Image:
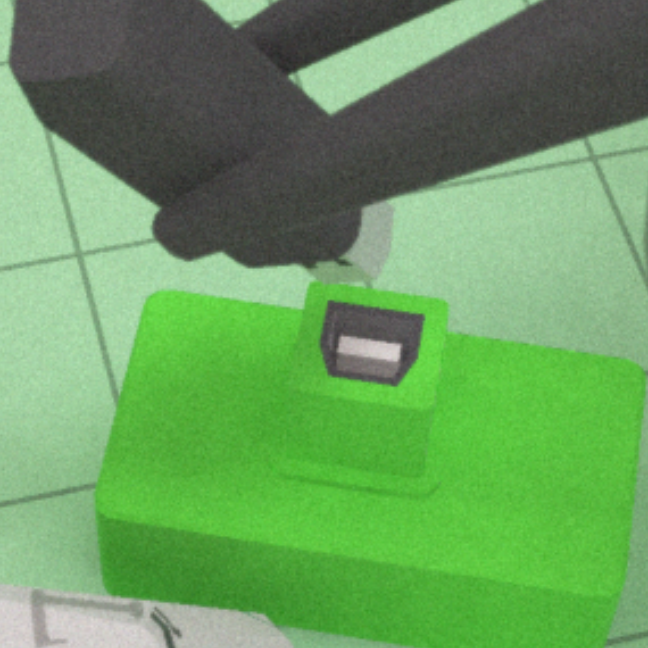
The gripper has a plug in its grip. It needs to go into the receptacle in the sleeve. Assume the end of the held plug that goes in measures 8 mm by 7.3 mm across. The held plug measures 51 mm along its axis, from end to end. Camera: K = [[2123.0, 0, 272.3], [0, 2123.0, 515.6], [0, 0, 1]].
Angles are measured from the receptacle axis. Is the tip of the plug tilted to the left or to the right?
The tip is tilted to the right.
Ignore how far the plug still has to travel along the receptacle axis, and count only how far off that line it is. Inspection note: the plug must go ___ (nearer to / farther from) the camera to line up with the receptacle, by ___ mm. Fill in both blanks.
Farther from, 2 mm
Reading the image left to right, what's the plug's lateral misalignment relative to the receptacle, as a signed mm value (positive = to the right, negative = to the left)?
-2 mm
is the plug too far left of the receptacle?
yes
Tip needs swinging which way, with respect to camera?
Toward the camera.
